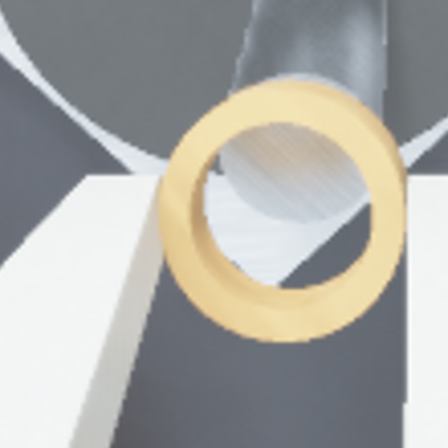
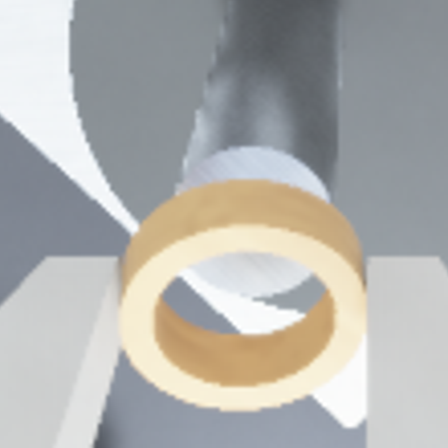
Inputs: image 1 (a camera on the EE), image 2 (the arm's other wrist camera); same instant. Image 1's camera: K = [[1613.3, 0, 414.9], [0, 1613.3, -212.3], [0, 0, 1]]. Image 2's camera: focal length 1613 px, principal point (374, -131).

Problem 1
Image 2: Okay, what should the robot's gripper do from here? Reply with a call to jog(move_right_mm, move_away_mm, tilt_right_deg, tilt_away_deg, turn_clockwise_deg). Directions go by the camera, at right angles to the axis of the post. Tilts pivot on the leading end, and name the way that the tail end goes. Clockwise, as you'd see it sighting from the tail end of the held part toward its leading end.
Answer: jog(0.0, 0.1, -7, -15, 0)
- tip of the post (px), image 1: (299, 149)
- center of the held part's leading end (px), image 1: (292, 199)
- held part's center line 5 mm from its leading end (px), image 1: (284, 211)
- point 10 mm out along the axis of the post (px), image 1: (292, 195)
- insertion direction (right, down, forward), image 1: [0.00, -0.24, 0.97]
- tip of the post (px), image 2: (252, 222)
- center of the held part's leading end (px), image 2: (243, 269)
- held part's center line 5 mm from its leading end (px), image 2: (244, 306)
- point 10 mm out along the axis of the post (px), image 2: (244, 268)
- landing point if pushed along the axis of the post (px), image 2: (251, 221)
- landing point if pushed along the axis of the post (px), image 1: (300, 150)
